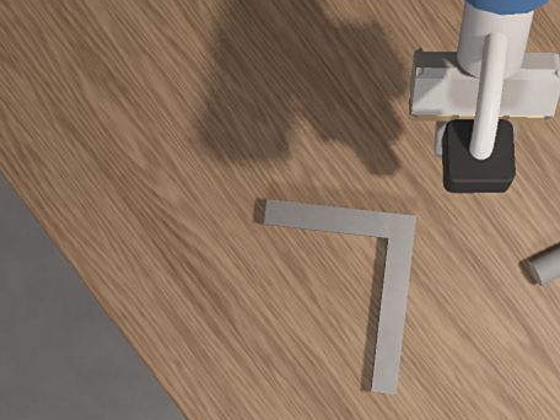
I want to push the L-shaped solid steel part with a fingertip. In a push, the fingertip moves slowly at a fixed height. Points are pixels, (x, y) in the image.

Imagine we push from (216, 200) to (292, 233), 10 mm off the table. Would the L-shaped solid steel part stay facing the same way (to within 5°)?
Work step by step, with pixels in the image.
In the image, it goes mostly right.
The center of mass is at (366, 268).
The push's line passes through the center of mass.
Pushing right, through the center of mass, slides it with almost no turn.
Answer: Yes
